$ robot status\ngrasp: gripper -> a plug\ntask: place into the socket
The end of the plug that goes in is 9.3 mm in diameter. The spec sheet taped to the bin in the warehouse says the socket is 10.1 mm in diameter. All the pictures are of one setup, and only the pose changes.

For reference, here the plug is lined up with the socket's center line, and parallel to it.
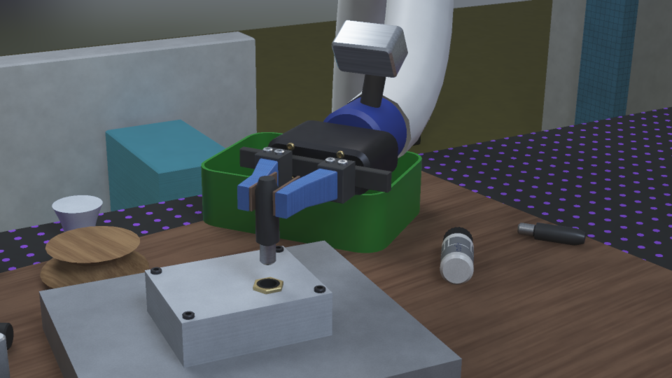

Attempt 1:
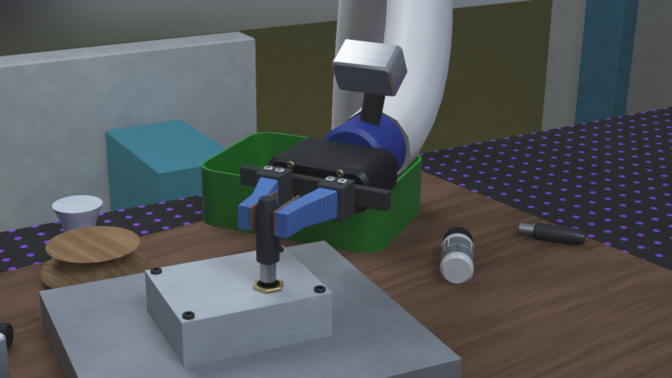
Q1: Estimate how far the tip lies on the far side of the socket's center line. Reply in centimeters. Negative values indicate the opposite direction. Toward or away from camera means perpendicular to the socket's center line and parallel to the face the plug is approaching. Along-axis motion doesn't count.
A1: 0.0
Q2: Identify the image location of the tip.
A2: [268, 281]
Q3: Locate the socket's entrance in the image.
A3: [268, 283]
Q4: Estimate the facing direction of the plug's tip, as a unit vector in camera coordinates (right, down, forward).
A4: [-0.01, 0.94, 0.35]
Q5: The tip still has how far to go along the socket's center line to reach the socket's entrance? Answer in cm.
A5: 0.1 cm

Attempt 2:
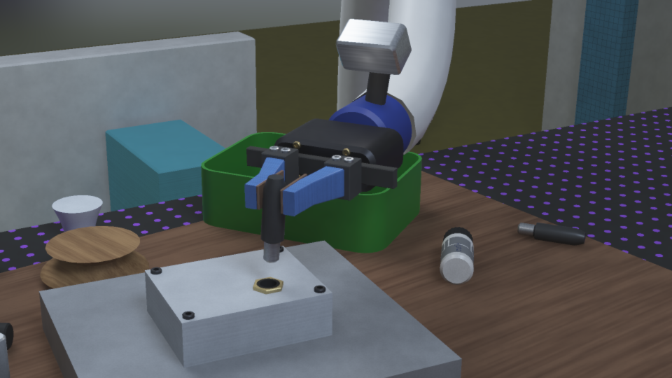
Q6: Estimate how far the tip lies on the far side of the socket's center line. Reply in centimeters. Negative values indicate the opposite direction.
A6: 0.6
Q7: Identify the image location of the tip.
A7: [271, 260]
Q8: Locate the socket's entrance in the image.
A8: [268, 283]
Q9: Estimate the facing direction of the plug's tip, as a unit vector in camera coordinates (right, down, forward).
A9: [-0.07, 0.93, 0.35]
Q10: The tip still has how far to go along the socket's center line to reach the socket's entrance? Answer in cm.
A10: 1.2 cm

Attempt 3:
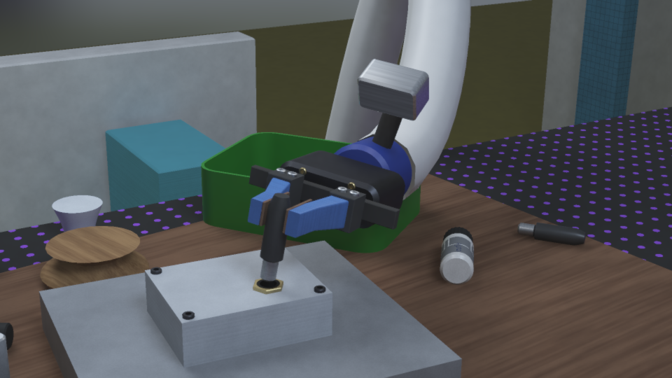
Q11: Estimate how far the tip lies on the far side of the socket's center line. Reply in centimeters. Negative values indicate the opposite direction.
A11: 0.0
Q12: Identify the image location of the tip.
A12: [267, 279]
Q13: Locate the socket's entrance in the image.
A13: [268, 283]
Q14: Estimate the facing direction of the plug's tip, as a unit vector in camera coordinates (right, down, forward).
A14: [-0.17, 0.94, 0.28]
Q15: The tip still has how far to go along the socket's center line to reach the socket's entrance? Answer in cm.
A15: 0.2 cm

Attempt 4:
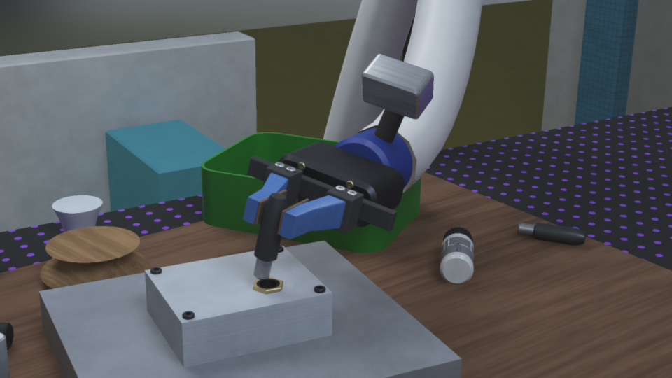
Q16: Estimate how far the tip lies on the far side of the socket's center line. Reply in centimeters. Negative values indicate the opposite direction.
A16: 0.0
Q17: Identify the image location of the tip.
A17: [260, 277]
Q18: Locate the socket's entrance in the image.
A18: [268, 283]
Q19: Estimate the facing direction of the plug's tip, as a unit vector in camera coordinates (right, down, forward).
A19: [-0.21, 0.91, 0.35]
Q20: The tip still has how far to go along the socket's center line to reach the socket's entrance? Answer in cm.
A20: 0.4 cm

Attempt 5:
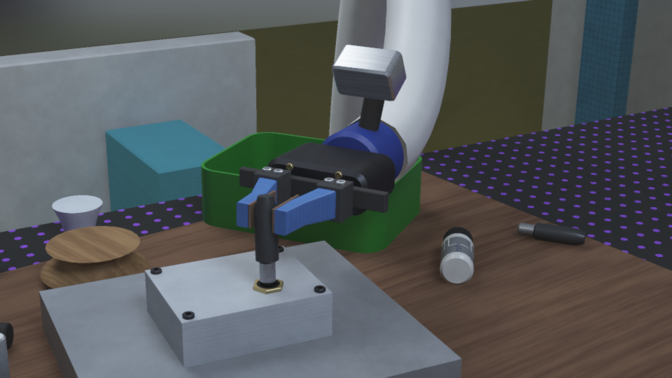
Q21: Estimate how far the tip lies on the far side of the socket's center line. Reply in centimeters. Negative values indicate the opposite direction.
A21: 0.0
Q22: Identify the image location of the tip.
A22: [267, 282]
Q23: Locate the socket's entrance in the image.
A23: [268, 283]
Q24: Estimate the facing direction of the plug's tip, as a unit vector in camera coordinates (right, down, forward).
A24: [0.01, 0.98, 0.22]
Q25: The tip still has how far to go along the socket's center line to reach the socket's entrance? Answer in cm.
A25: 0.1 cm

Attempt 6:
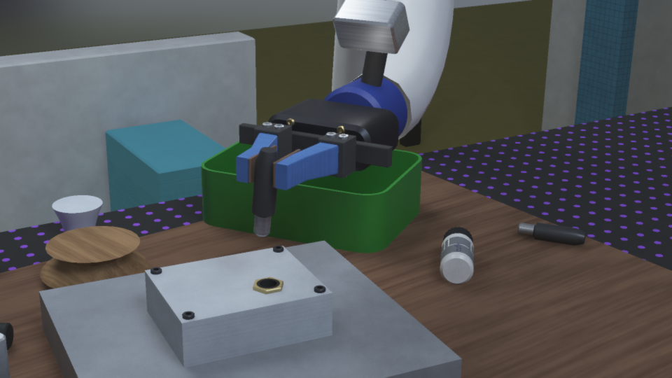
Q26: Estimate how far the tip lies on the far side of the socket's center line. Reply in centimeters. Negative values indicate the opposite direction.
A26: 0.2
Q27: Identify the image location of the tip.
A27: [261, 234]
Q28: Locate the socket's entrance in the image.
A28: [268, 283]
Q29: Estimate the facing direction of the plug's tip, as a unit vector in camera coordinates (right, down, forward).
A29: [-0.10, 0.91, 0.39]
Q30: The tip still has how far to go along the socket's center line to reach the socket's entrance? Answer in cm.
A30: 3.0 cm

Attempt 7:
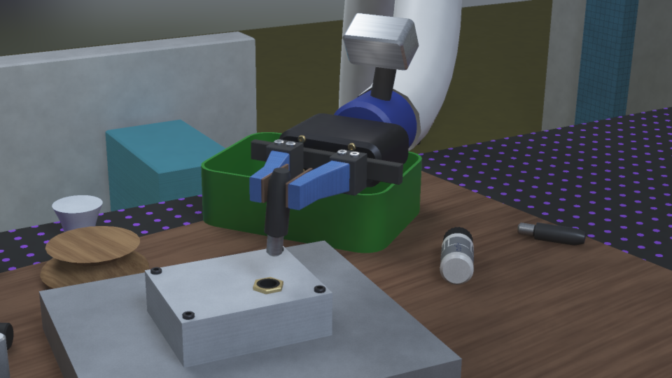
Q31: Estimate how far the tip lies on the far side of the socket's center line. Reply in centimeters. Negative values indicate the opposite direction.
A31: 0.3
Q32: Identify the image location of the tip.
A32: [274, 254]
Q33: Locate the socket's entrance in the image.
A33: [268, 283]
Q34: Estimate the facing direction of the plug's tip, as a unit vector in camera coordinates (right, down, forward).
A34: [-0.10, 0.93, 0.36]
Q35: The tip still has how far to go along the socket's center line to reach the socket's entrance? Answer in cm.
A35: 1.7 cm
